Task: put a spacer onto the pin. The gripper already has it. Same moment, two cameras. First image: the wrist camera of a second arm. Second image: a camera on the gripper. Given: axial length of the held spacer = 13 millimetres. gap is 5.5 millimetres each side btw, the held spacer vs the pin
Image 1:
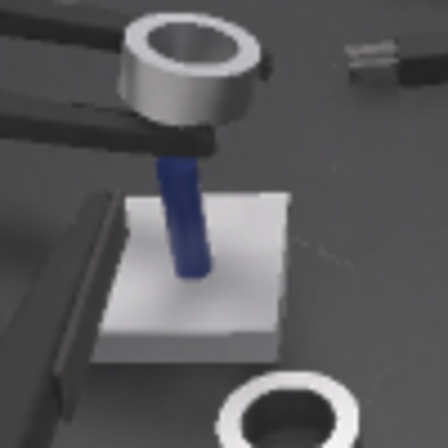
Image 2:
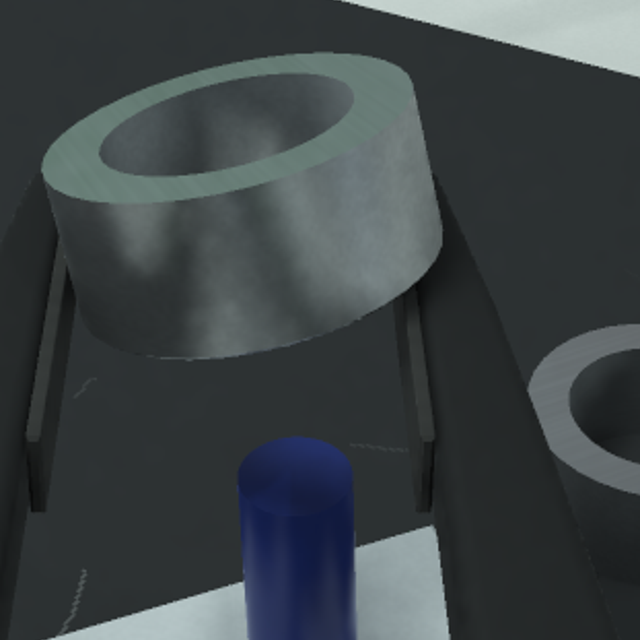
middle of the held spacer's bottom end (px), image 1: [185, 94]
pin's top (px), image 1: [176, 163]
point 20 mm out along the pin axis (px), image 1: [164, 89]
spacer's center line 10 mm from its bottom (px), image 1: [191, 54]
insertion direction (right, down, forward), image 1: [0.03, 0.84, 0.54]
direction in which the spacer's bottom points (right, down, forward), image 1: [-0.20, 0.87, 0.44]
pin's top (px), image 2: [295, 475]
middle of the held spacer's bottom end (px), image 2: [261, 268]
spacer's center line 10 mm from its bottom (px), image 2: [234, 154]
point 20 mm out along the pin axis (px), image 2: [286, 277]
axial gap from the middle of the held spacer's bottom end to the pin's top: 18.2 mm
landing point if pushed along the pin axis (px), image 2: [270, 444]
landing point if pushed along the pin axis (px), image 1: [195, 161]
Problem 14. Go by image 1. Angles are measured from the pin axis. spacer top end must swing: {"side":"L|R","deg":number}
{"side":"L","deg":15}
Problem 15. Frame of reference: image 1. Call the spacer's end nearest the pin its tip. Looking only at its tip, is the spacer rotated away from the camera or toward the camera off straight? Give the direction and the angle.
Toward the camera, 3°
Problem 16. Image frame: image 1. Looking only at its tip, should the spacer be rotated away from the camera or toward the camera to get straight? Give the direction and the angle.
Away from the camera, 3°
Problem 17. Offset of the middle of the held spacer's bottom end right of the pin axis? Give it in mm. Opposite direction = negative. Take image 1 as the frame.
+4.4
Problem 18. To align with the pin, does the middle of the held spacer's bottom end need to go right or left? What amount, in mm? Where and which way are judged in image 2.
right, 1.9 mm
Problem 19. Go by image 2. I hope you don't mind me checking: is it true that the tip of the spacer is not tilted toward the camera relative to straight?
No
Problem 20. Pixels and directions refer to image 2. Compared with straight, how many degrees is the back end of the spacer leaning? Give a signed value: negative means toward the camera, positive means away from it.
+11°
